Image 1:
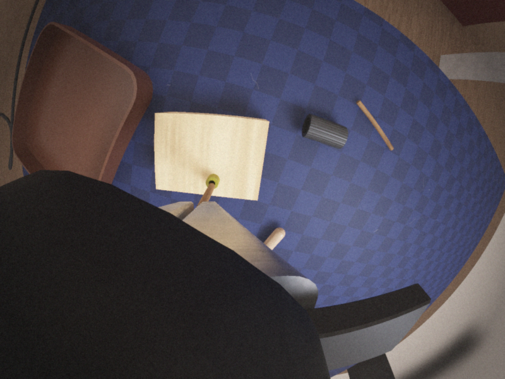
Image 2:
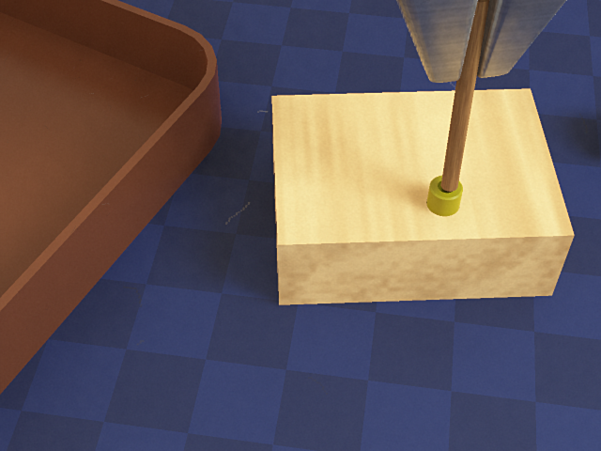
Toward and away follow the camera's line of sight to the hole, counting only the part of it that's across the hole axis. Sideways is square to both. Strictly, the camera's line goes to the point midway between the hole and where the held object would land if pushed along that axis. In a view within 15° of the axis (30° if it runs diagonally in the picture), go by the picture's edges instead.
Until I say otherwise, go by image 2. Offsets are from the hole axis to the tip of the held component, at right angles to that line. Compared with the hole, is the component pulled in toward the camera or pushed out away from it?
Pulled in

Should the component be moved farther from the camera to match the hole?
Yes

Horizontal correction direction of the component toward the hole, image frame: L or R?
L

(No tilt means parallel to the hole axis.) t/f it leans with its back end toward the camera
false

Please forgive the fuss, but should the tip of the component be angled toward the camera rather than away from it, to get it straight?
No
